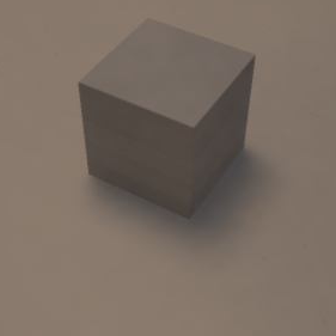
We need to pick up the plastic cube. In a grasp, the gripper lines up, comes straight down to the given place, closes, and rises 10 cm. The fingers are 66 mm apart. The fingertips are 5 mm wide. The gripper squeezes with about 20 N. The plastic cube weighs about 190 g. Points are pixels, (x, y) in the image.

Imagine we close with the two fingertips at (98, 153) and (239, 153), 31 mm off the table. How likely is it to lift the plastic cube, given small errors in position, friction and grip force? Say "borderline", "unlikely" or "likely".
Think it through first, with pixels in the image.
Way in: clear.
The fingers overlap it by 29 mm from their tips.
They meet a corner or a slope.
That's too steep for friction to hold.
Answer: unlikely
